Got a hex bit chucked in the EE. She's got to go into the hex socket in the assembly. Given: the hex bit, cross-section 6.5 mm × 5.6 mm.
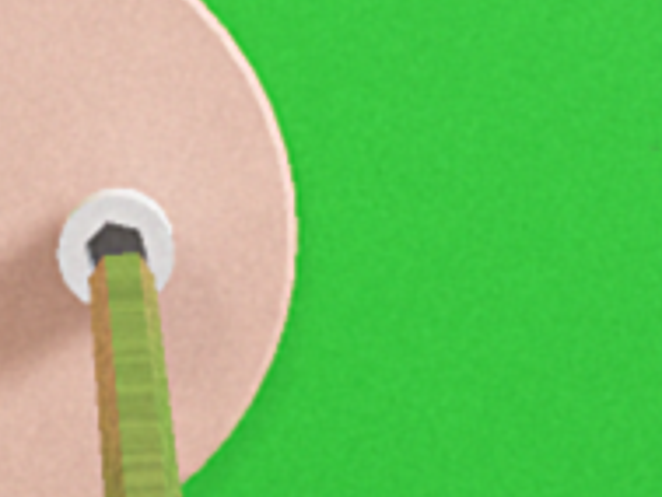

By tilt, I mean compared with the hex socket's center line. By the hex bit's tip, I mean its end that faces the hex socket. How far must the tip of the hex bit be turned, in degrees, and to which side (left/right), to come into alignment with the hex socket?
4 degrees, right
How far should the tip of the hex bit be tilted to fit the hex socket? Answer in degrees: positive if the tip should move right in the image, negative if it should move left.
+4°
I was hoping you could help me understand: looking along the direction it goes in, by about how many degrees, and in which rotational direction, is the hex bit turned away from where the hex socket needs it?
15° counterclockwise
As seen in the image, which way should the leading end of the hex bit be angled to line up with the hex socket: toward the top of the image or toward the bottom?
bottom
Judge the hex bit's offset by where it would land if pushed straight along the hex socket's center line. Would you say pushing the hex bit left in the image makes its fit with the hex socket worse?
No
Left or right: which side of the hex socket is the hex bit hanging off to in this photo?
right
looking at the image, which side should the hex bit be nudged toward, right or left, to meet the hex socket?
left
